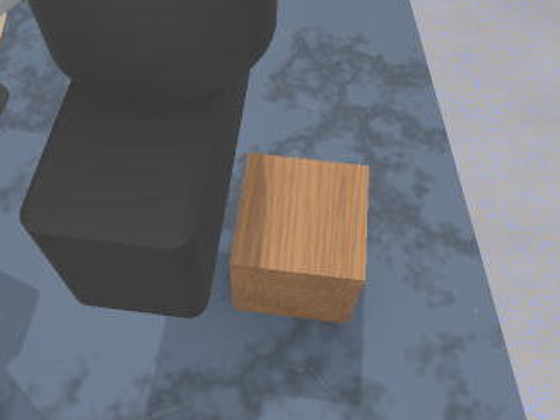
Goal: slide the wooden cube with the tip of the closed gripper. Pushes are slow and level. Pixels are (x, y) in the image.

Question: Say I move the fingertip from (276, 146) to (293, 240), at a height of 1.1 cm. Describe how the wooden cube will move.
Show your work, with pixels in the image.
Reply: In the image, it goes mostly down.
The center of mass is at (298, 240). Projected to the push's height, it's at (296, 255).
The push's line passes through the center of mass.
Pushing down, through the center of mass, slides it with almost no turn.
Answer: It slides along with almost no turn.
